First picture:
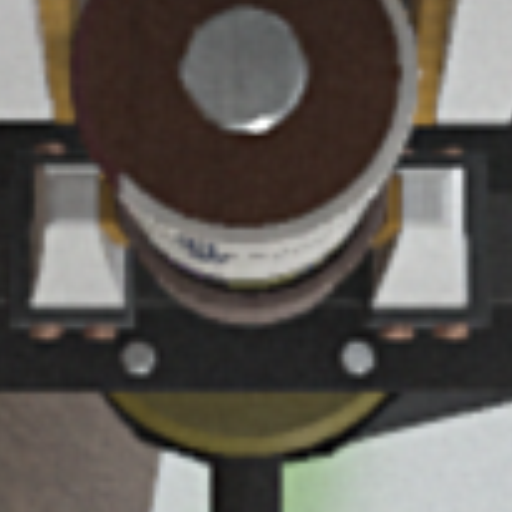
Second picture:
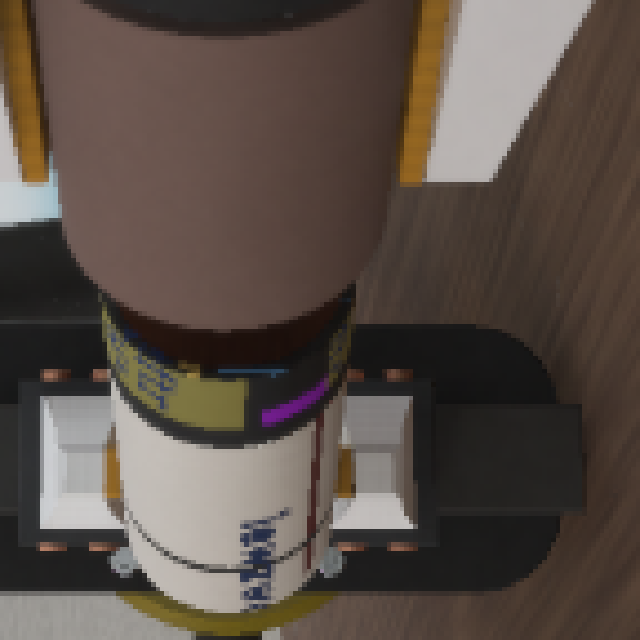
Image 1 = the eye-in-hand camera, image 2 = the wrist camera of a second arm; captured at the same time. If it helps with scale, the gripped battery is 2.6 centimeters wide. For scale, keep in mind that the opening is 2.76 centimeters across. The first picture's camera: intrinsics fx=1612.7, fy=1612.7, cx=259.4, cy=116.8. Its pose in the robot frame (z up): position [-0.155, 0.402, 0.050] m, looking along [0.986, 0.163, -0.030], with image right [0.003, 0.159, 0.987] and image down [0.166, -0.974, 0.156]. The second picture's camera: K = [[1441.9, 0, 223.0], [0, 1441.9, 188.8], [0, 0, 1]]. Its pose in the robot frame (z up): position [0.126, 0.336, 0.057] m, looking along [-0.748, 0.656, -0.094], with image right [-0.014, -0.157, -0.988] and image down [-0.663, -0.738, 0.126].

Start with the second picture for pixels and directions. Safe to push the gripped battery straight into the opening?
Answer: Yes. It's lined up and straight, so guide it straight in.
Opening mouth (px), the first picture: (250, 170)
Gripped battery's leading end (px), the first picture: (246, 161)
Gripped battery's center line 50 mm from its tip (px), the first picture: (243, 71)
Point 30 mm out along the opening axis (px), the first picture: (251, 127)
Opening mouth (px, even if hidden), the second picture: (223, 200)
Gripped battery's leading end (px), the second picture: (228, 271)
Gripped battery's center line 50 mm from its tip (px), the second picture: (229, 518)
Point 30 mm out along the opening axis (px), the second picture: (223, 378)
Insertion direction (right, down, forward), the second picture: [0.00, -0.66, -0.75]
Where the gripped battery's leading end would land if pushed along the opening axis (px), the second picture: (228, 204)
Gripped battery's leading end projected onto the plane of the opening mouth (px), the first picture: (246, 174)
